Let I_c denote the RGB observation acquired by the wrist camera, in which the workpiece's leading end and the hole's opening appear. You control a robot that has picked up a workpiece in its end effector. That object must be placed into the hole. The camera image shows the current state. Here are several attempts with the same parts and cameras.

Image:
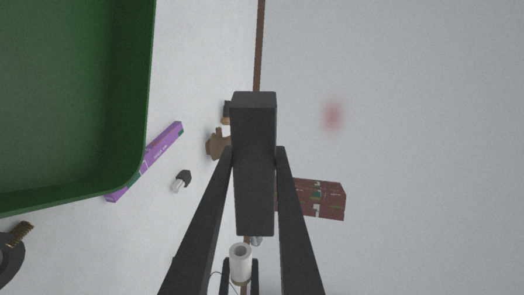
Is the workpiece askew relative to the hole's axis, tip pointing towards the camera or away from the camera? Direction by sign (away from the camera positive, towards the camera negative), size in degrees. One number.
9
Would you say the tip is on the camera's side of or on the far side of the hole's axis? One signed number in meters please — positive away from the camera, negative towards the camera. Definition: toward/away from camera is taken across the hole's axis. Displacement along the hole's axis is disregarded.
-0.0016
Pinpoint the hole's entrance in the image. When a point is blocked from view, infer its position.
(240, 250)
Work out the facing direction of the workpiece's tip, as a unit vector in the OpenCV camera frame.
[0.00, 0.84, 0.54]

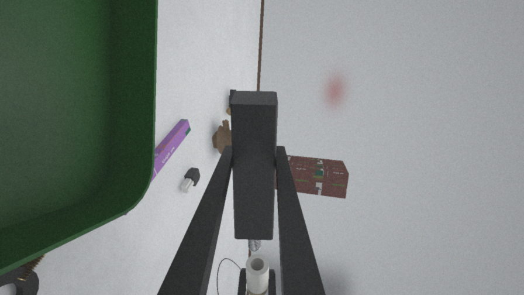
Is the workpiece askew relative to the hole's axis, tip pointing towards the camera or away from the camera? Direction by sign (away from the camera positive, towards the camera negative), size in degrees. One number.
0
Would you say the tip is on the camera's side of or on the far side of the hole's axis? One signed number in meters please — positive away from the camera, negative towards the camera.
0.0037
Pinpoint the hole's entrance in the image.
(257, 264)
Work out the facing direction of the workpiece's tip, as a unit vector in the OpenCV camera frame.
[-0.02, 0.87, 0.49]

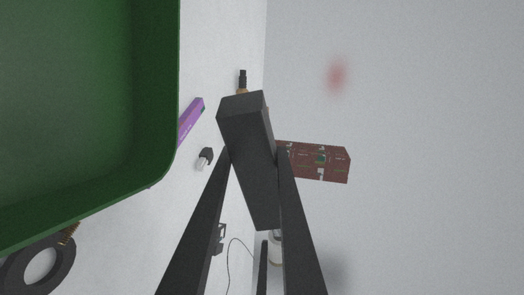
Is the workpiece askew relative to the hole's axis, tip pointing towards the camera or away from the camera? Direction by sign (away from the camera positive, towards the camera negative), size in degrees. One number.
7
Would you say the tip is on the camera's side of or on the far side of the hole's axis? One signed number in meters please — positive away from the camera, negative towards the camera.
0.0011
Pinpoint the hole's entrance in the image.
(279, 235)
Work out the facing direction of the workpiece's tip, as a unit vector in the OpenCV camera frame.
[0.21, 0.77, 0.60]

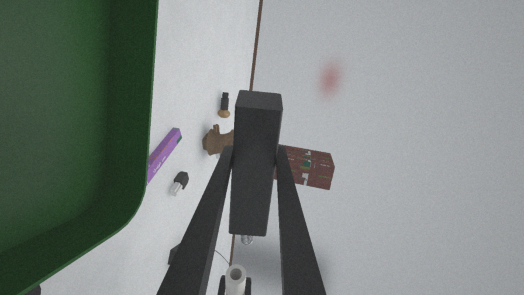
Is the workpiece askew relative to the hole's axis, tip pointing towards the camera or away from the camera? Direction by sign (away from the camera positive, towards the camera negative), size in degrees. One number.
0
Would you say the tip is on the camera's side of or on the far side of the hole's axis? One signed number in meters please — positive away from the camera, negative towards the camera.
0.0011
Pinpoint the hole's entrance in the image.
(235, 274)
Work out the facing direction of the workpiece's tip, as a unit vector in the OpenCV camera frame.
[-0.09, 0.83, 0.54]

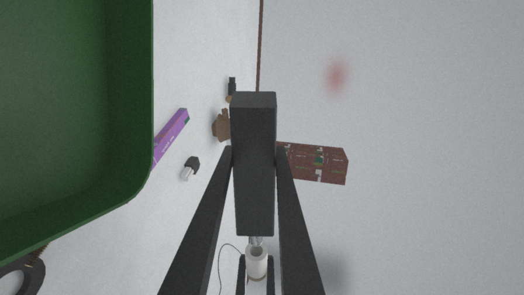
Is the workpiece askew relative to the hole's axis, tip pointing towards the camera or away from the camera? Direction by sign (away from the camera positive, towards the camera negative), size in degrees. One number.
0
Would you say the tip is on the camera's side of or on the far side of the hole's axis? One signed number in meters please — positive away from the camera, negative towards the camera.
0.0000
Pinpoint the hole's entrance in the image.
(256, 250)
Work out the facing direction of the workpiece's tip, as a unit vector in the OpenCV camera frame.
[0.00, 0.84, 0.54]
